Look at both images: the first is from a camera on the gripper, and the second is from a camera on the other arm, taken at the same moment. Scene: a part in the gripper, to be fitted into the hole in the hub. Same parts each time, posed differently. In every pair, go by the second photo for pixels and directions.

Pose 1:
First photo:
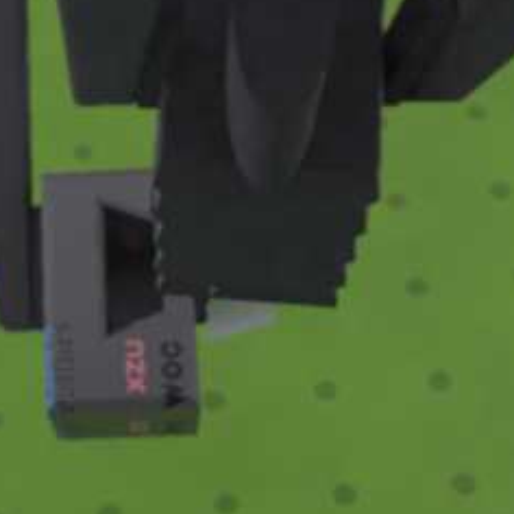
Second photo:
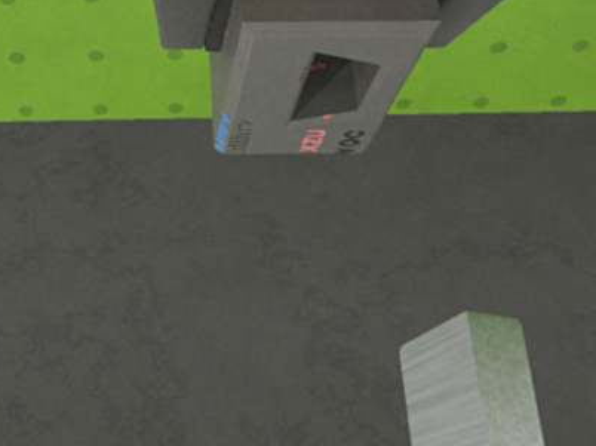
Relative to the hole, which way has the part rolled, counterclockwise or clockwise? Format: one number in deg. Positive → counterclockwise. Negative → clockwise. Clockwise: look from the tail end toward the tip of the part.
-7
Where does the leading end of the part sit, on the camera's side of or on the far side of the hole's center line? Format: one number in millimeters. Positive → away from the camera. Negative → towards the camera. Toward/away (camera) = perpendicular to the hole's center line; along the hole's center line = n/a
14.1
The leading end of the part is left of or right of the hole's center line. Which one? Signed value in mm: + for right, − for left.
11.6
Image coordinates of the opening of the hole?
(336, 93)
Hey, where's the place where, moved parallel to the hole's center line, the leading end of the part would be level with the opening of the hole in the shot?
(428, 124)

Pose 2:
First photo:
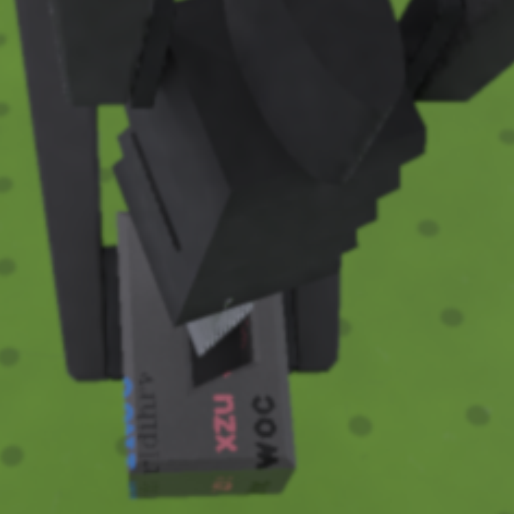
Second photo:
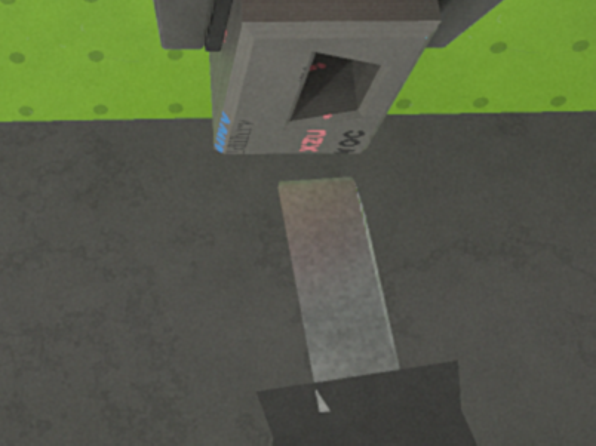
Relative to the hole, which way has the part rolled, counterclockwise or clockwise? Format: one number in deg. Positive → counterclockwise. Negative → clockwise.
18
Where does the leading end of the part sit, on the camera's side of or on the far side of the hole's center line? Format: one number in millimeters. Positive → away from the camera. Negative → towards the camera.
-1.7
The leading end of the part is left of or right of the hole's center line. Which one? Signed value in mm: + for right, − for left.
-3.0
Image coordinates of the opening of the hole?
(336, 93)
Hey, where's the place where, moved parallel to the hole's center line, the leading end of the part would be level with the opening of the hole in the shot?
(312, 90)

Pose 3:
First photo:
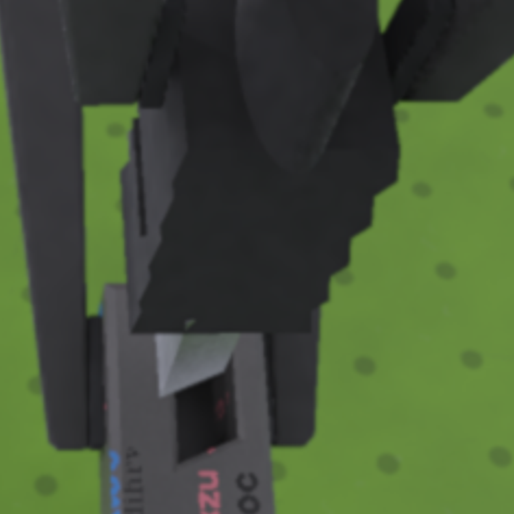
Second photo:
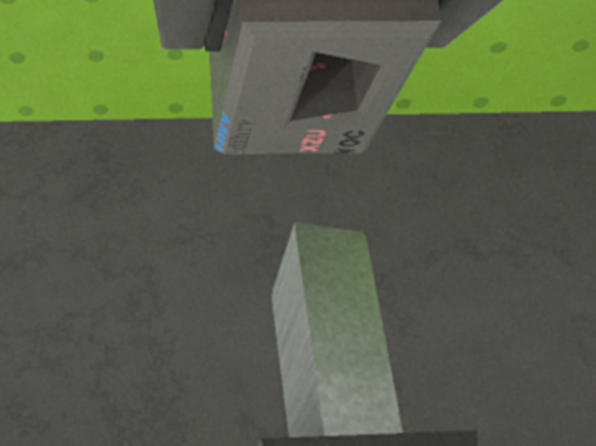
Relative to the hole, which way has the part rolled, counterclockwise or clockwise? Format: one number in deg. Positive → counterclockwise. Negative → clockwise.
0
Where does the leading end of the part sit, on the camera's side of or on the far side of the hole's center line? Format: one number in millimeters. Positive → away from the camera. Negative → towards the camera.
-4.7
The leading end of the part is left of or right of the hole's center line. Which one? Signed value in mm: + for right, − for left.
-4.5
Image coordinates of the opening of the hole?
(336, 93)
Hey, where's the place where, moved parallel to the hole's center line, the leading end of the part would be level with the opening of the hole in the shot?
(299, 82)

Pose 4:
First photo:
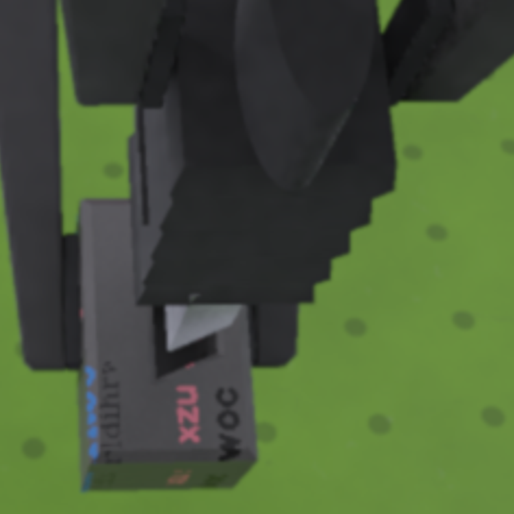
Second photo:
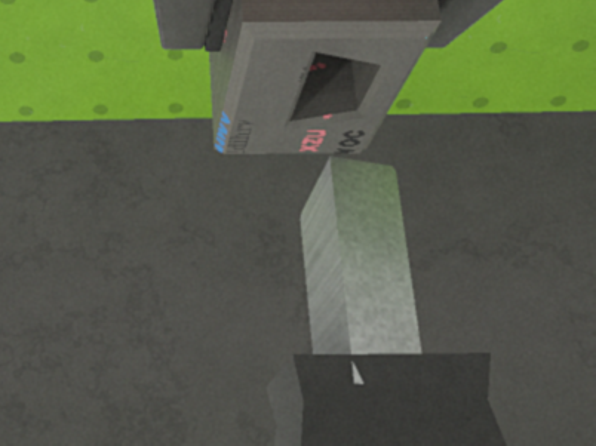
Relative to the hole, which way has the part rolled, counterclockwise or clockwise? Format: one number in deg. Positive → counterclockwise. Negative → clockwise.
0
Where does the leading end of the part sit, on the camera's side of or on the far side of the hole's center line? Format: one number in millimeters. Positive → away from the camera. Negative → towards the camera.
0.0
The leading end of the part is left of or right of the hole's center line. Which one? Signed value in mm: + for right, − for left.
0.0
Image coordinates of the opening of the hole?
(336, 93)
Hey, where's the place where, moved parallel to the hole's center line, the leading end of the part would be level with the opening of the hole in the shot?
(336, 93)
